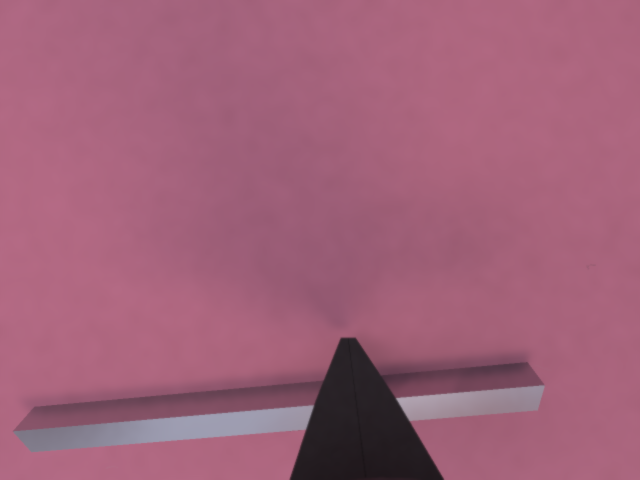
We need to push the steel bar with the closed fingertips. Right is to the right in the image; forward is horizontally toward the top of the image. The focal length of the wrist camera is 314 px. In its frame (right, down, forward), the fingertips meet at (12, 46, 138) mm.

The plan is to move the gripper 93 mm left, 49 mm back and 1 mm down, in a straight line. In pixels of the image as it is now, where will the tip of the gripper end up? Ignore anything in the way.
(162, 415)

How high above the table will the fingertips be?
8 mm

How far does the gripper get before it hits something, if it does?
About 75 mm
